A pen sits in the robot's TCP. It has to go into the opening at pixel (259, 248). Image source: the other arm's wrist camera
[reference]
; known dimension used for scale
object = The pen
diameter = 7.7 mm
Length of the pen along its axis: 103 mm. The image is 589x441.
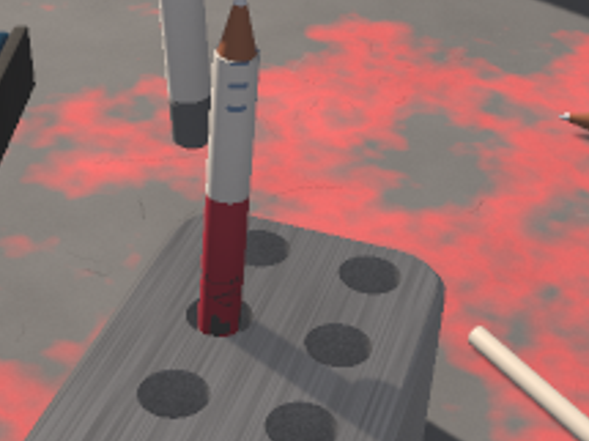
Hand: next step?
Swing the pen's back end 7 deg to the right, pivoting on its leading end. Move the pen 13.5 mm to the right and 8.5 mm away from the viewer. Then guide it straight in.
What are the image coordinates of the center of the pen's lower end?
(194, 140)
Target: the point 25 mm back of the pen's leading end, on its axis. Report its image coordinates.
(183, 18)
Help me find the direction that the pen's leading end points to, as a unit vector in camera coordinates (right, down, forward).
[0.01, 0.87, 0.50]
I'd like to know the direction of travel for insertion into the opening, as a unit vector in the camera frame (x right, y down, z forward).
[-0.10, 0.88, 0.47]
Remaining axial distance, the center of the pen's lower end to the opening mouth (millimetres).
28.8 mm
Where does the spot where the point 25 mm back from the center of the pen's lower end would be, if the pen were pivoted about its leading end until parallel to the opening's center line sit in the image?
(200, 16)
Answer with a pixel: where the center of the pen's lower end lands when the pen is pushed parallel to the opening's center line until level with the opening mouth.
(187, 270)
